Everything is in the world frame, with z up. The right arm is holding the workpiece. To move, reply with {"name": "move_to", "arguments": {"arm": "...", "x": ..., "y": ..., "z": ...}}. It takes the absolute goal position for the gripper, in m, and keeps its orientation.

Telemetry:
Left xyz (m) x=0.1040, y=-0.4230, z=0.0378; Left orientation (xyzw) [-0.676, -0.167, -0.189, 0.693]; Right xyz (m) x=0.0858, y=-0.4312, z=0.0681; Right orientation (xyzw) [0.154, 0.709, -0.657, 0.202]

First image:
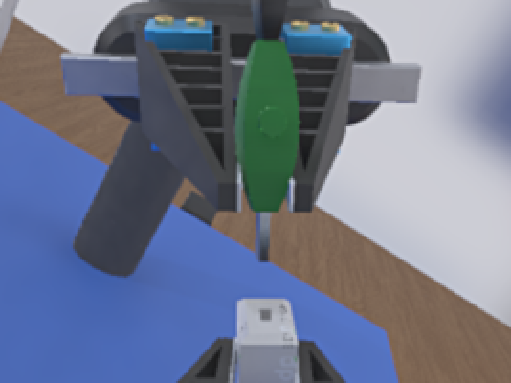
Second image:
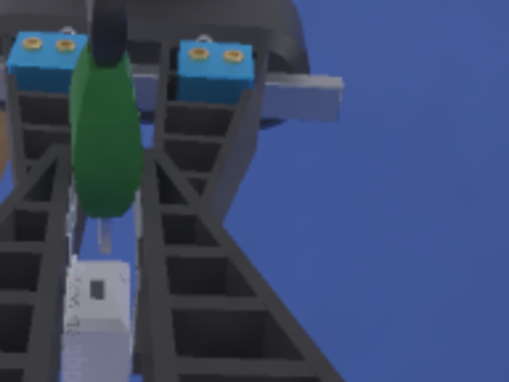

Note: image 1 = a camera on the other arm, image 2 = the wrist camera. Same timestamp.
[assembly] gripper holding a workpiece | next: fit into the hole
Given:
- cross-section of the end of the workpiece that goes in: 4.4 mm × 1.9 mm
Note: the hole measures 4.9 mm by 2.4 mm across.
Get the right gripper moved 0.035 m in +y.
{"name": "move_to", "arguments": {"arm": "right", "x": 0.0858, "y": -0.3962, "z": 0.0681}}

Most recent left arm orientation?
[-0.676, -0.167, -0.189, 0.693]
